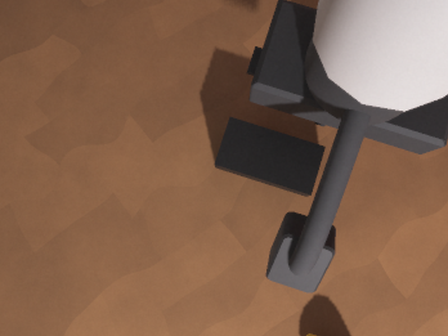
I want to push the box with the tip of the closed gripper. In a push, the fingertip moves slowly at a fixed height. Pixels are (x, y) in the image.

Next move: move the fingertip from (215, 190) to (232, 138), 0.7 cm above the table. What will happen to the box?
It slides, and turns clockwise by about 35° (seen from above).
